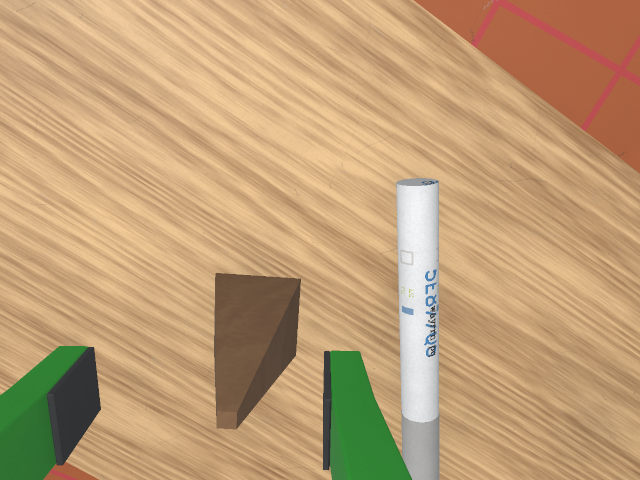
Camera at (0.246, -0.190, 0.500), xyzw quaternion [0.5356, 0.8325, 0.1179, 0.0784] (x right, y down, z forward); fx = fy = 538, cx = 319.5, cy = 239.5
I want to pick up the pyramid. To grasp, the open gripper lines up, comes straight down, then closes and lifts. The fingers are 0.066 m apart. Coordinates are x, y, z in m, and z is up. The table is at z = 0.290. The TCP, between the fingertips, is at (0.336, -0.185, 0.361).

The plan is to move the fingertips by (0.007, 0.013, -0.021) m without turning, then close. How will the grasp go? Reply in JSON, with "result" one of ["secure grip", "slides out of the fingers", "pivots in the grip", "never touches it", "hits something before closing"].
{"result": "secure grip"}
